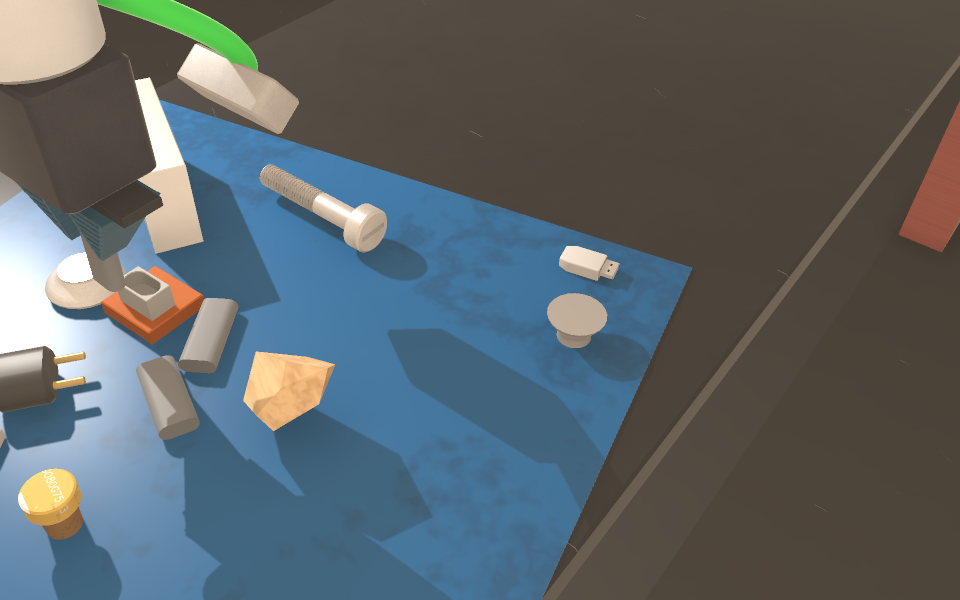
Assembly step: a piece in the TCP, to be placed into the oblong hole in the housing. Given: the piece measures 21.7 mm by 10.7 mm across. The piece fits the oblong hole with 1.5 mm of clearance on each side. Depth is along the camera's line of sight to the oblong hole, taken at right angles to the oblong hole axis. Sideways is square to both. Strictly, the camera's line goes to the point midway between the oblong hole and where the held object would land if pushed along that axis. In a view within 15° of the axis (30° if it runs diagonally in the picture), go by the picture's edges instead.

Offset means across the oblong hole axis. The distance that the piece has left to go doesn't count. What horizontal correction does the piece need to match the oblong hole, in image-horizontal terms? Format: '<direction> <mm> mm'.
right 16.4 mm
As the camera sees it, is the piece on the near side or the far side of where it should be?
the near side
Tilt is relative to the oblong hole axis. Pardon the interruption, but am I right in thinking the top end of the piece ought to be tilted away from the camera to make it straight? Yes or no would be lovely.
Yes
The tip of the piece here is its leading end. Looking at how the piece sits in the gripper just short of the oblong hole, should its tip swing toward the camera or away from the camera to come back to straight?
Its tip should swing 5.6° toward the camera.
